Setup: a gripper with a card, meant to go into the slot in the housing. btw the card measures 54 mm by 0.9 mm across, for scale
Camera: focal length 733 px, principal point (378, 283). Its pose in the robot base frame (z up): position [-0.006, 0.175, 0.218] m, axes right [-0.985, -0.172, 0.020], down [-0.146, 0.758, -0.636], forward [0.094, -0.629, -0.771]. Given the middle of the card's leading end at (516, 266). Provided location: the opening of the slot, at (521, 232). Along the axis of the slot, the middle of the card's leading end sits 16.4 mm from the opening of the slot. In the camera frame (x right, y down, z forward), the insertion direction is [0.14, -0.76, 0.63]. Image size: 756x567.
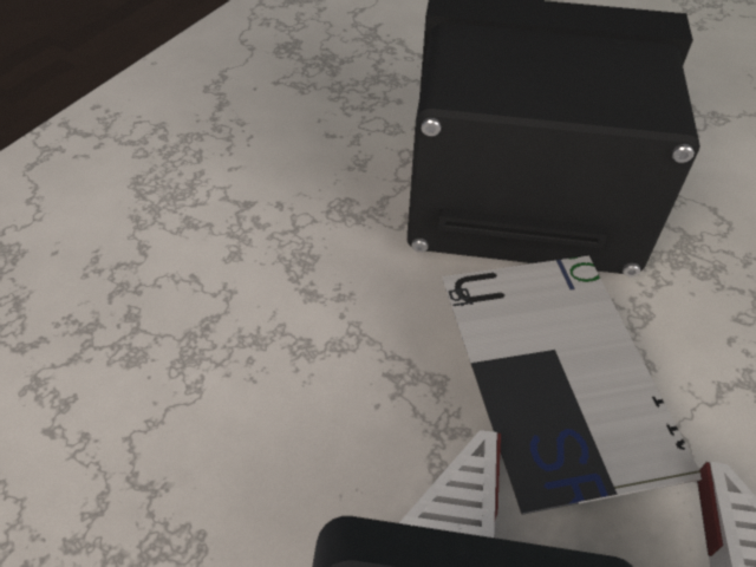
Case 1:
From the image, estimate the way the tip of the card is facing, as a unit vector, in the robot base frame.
[0.37, -0.93, 0.00]
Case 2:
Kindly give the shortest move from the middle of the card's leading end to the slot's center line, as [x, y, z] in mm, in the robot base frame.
[-1.5, 0.0, 0.4]
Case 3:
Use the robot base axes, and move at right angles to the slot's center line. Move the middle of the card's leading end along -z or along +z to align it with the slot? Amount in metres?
0.000 m
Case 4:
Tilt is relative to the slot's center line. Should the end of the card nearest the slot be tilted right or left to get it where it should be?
right
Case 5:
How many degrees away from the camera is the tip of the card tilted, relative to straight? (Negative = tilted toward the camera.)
-3°
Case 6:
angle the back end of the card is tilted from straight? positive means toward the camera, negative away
-3°
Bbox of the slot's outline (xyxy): [446, 222, 597, 243]
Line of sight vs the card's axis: 54°
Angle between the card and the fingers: 19°
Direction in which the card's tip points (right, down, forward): [-0.20, -0.76, 0.62]
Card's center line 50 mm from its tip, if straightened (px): (513, 388)
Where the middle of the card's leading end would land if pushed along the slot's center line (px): (516, 232)
